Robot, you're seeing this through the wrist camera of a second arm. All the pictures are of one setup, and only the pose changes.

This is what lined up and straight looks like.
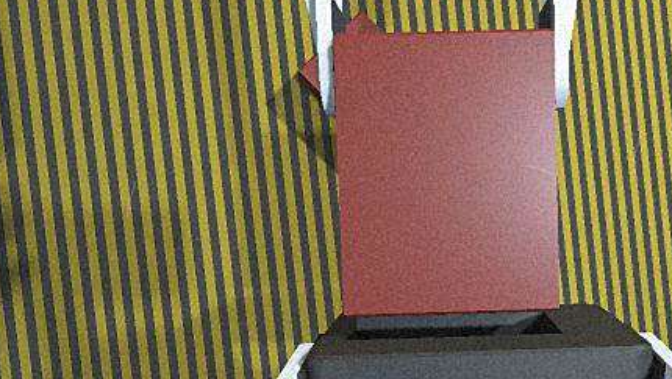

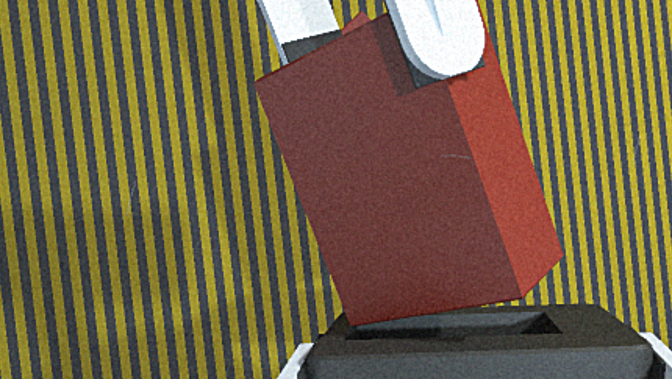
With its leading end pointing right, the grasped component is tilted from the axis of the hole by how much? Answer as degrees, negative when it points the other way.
18

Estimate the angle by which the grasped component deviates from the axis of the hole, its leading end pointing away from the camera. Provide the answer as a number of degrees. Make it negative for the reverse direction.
6

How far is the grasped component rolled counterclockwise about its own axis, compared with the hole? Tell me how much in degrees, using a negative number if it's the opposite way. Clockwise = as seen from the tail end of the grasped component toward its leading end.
-33

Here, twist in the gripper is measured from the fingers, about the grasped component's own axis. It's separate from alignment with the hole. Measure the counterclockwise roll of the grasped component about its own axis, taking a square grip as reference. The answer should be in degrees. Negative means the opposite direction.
26

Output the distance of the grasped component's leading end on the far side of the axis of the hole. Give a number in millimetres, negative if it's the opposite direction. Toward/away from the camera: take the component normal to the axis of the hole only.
-2.4
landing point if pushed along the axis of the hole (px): (456, 326)
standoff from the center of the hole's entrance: 8.7 mm

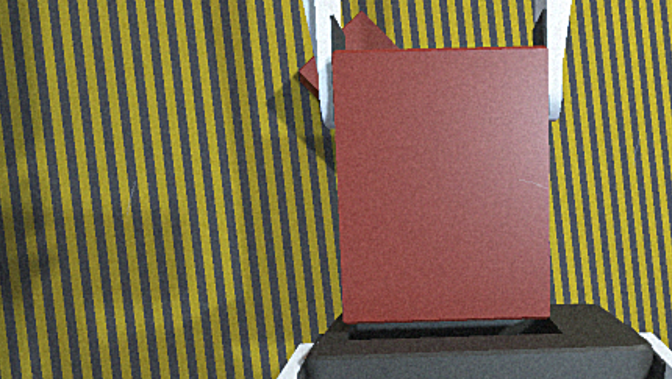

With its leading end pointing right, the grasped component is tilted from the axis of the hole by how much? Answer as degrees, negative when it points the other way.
0

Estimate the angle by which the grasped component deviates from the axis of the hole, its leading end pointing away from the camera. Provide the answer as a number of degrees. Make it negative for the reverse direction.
3

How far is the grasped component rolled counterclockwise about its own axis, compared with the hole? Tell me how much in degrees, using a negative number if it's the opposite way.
0

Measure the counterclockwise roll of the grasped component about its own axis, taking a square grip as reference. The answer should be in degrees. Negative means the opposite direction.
0

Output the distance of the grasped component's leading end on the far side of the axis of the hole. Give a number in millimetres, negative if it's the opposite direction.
6.5
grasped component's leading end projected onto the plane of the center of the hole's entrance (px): (446, 319)
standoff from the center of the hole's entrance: 2.8 mm

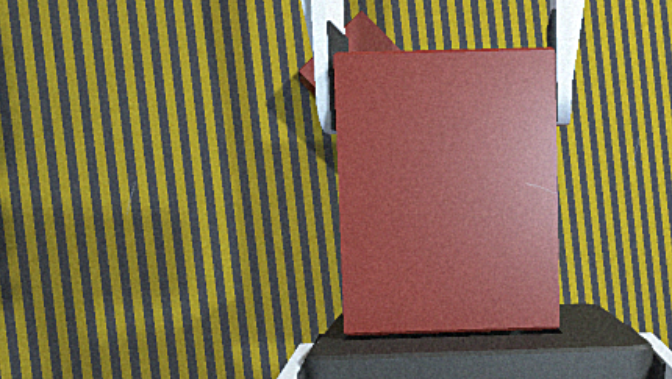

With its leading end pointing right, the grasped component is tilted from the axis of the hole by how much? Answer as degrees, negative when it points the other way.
0

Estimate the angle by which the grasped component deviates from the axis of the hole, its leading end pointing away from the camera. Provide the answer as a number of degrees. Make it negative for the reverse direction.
0

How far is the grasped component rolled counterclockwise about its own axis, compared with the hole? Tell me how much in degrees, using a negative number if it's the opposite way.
0

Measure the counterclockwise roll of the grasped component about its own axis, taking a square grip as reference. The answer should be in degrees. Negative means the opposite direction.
5

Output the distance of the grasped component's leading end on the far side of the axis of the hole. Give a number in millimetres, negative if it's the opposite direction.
-0.2
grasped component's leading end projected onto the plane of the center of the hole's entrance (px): (451, 325)
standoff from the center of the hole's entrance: 0.9 mm

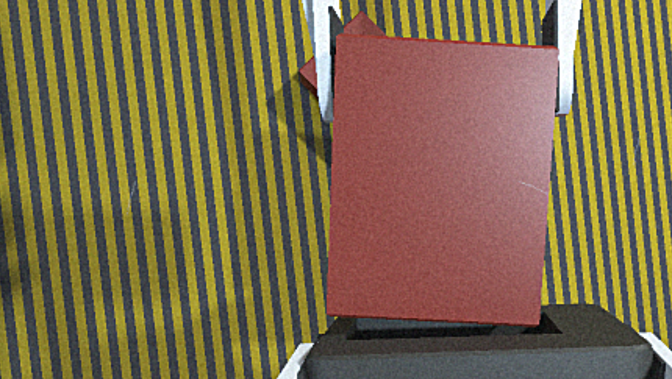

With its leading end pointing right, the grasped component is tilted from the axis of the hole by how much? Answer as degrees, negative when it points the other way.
-5

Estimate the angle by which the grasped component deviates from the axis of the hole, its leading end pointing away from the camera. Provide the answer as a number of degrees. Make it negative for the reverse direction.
3

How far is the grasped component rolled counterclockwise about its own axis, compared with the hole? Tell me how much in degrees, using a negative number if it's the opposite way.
0

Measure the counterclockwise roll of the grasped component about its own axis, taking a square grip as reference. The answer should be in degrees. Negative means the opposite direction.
0

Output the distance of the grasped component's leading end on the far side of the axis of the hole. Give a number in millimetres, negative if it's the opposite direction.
2.0
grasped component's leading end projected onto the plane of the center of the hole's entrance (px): (433, 323)
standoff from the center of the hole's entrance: 3.8 mm

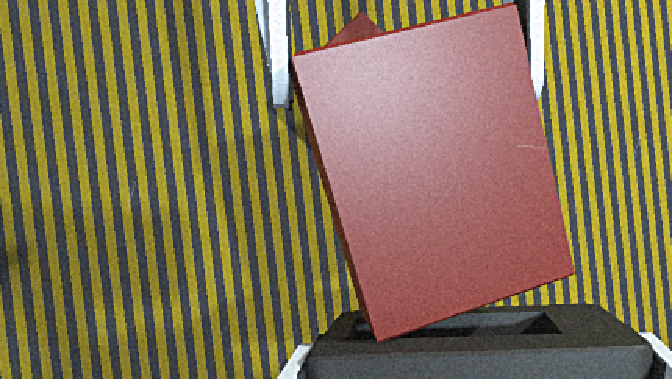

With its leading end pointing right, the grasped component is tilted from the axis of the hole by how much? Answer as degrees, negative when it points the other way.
13

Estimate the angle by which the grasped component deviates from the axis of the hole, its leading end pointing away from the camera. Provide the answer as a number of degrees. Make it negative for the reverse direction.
9

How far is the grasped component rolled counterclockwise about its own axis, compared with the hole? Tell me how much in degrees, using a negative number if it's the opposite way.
14

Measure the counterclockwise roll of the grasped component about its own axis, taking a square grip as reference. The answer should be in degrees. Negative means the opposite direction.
1

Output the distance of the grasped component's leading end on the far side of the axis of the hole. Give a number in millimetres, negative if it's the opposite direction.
0.1
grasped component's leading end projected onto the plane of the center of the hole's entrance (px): (465, 324)
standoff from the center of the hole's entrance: 7.7 mm

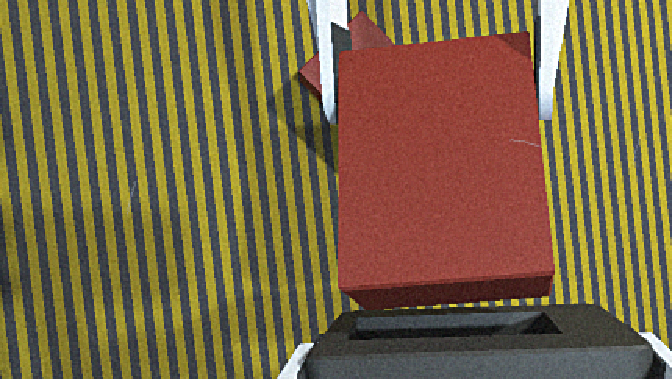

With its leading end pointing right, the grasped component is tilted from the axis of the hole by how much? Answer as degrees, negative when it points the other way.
1

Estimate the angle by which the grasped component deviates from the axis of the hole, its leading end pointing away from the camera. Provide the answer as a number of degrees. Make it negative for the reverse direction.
-22

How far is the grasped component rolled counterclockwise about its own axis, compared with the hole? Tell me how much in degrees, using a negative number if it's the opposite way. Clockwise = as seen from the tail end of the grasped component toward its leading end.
-6

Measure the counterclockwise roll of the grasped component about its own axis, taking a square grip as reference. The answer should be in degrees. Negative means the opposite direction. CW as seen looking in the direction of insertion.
-1

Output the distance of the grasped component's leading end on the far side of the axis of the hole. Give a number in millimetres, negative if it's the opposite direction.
-3.1
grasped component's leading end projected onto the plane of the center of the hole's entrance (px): (451, 327)
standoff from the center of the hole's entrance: 8.7 mm

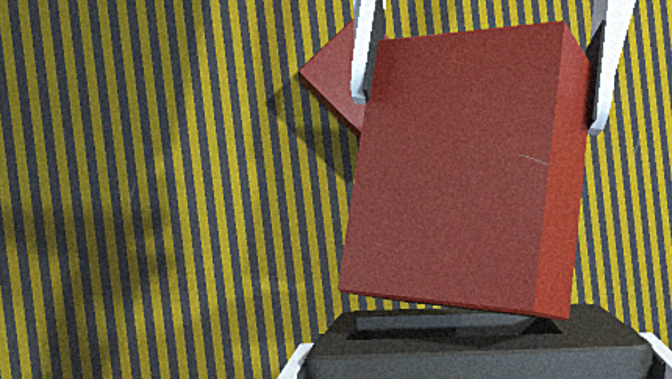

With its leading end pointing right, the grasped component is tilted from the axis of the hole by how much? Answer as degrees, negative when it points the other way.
-9

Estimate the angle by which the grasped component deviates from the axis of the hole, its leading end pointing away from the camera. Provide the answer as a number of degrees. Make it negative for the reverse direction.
-12

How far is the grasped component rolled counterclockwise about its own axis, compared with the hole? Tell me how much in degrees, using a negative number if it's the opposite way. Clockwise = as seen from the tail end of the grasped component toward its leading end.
-28

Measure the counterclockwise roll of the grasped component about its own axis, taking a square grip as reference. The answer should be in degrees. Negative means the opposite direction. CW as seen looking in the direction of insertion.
-28

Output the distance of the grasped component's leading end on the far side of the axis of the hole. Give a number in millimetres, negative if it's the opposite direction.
-7.5
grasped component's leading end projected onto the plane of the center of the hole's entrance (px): (453, 331)
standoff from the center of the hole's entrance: 6.2 mm
